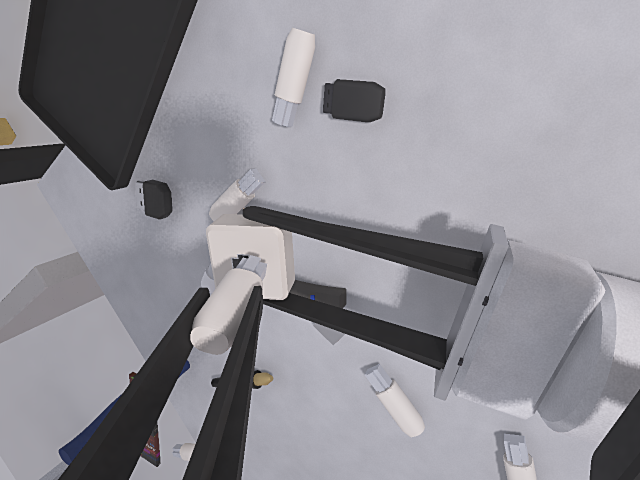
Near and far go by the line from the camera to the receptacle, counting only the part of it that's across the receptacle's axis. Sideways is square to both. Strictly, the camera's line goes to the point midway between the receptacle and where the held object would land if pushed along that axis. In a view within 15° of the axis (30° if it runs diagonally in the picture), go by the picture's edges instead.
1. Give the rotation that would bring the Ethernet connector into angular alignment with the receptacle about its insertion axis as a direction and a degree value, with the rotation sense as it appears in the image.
anticlockwise 14 deg

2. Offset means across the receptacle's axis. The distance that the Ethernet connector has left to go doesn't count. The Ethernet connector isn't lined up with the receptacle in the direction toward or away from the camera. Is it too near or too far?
Too near

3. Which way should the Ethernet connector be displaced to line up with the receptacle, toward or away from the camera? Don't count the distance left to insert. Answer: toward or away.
away

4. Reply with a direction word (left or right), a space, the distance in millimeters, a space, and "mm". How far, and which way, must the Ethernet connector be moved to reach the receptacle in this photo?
left 4.0 mm

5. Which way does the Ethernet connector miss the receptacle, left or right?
right

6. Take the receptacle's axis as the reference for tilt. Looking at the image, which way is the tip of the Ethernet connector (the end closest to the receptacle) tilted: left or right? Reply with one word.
left
